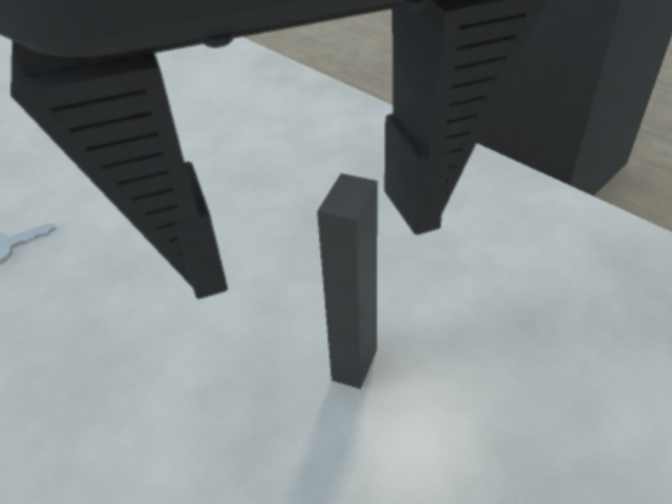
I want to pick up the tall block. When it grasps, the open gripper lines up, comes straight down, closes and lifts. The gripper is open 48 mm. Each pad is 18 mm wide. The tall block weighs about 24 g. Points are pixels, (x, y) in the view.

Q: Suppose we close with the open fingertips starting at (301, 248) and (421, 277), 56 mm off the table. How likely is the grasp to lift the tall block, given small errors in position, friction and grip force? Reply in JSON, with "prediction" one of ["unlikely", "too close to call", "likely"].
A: {"prediction": "likely"}
